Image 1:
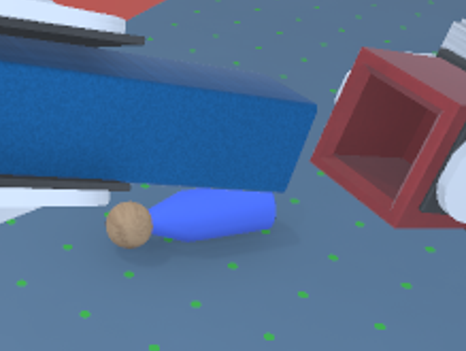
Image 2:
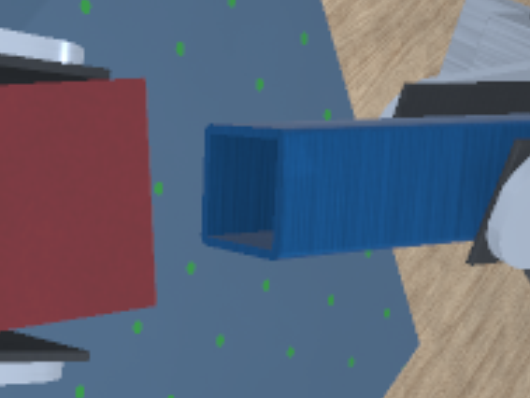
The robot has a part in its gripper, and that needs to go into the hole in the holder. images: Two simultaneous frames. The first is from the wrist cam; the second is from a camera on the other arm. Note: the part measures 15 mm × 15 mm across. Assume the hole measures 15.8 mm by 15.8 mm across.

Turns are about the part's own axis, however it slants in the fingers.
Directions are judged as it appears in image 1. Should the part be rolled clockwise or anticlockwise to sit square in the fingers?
Anticlockwise
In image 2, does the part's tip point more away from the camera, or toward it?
Toward
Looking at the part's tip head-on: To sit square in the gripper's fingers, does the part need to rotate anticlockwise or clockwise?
Clockwise
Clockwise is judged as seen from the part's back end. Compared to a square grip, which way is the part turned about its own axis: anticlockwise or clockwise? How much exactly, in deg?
Clockwise, 19°
